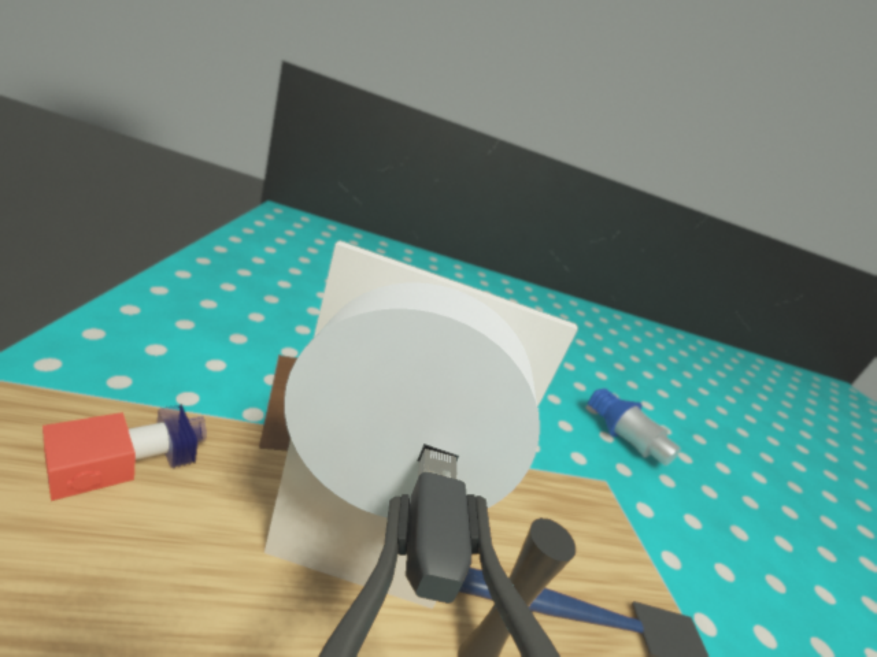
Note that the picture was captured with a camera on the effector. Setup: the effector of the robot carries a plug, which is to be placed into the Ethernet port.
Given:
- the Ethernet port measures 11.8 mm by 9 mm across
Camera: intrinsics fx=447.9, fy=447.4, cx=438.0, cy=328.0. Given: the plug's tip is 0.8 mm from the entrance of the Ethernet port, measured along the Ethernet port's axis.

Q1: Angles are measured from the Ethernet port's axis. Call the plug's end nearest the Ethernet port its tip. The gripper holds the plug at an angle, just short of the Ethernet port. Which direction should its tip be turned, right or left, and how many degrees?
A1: Right, 6.8 degrees

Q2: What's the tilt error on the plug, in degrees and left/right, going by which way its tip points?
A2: 6.8° left

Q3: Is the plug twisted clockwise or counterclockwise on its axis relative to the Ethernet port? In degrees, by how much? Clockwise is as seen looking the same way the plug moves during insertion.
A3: 0.0°

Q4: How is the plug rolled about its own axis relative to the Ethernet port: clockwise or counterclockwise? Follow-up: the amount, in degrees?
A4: 0.0°

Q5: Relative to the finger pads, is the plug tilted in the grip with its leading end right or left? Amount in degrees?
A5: 0.0°
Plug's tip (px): (437, 459)
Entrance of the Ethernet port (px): (438, 458)
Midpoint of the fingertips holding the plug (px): (438, 502)
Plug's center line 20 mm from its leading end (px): (438, 502)
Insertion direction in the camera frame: [0.11, -0.40, 0.91]
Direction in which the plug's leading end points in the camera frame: [0.00, -0.41, 0.91]
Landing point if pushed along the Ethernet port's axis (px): (438, 458)
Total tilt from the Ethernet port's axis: 6.8°
